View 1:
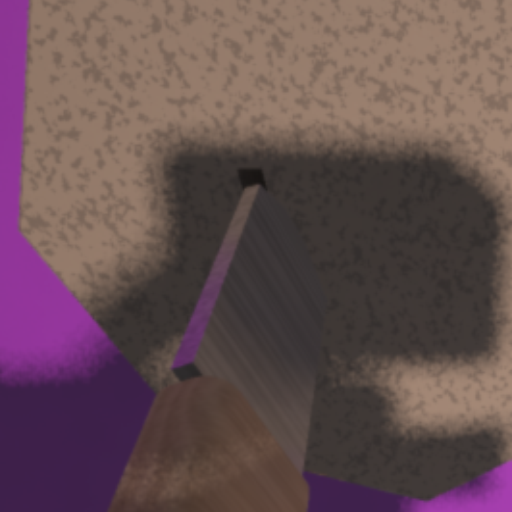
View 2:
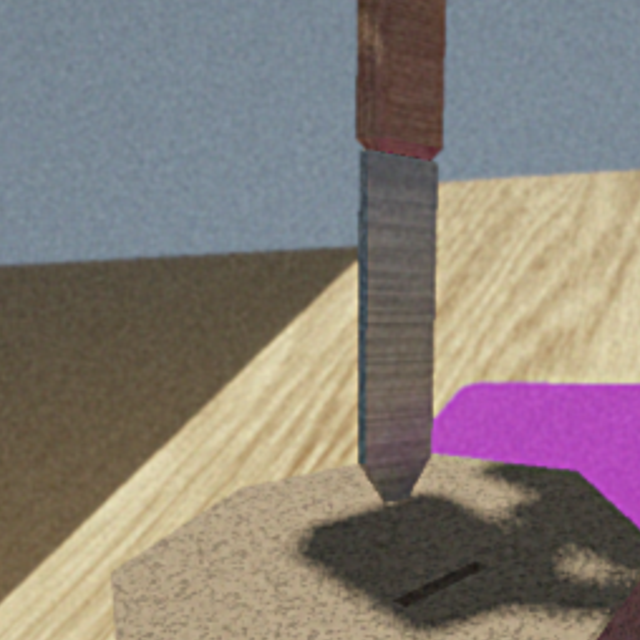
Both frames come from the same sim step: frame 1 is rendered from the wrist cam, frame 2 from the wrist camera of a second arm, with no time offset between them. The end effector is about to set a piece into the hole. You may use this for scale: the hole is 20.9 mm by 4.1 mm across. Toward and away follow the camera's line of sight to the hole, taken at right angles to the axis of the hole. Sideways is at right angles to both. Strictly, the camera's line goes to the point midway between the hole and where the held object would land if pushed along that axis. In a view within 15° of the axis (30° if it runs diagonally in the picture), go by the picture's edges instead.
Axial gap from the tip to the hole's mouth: 15.7 mm
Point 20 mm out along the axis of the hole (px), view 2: [429, 489]
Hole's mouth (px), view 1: [265, 232]
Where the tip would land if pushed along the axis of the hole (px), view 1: [317, 219]

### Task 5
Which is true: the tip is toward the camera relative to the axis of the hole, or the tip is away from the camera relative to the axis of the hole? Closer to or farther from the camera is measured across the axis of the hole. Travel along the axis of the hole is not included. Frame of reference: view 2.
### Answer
Away

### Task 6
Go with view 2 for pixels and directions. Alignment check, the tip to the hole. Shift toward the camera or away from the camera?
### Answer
Toward
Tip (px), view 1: [292, 228]

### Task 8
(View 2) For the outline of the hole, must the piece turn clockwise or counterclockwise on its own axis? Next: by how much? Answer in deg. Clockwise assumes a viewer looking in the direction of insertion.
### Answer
13° clockwise
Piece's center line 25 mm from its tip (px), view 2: [397, 367]
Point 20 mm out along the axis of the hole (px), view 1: [225, 246]

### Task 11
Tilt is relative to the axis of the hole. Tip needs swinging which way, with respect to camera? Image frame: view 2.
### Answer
Away from the camera.

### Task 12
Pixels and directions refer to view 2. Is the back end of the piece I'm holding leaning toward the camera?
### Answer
No.
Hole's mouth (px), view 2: [441, 583]
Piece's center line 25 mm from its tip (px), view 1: [276, 294]
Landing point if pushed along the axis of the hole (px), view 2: [405, 572]

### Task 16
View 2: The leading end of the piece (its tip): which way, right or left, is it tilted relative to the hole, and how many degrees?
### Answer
Left, 9°
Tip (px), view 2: [395, 500]
